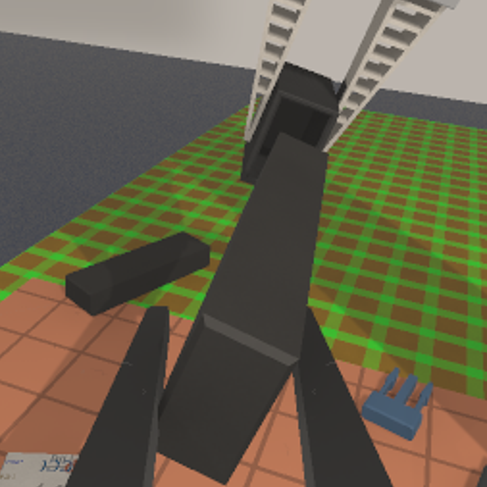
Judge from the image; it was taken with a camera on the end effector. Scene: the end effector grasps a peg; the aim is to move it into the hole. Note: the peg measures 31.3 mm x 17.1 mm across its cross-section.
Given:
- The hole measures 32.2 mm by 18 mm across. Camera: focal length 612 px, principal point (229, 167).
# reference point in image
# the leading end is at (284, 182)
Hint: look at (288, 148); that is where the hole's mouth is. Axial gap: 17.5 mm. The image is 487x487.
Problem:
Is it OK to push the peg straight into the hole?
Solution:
Not yet. Swing the peg's back end 7 degrees right and 6 degrees farther from the camera, pivoting on its leading end. Roll it 2 degrees counterclockwise, as seen from its back end. Move the peg 2 mm right and 5 mm closer to the camera. Then guide it straight in.
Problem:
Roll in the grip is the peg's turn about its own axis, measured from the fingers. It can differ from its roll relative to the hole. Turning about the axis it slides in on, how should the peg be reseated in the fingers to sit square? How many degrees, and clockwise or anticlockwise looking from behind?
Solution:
23 degrees anticlockwise
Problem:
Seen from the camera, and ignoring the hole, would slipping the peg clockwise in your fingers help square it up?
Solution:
No
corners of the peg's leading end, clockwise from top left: (282, 135), (324, 154), (286, 226), (247, 208)
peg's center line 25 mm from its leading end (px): (275, 212)
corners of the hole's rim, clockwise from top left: (281, 99), (330, 117), (294, 193), (248, 177)
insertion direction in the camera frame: [0.07, -0.42, 0.90]
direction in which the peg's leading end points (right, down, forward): [0.19, -0.33, 0.92]
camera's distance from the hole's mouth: 21.8 cm
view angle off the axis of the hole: 23 degrees
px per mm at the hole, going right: 2.8
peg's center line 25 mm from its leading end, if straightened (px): (285, 219)
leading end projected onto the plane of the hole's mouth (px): (284, 160)
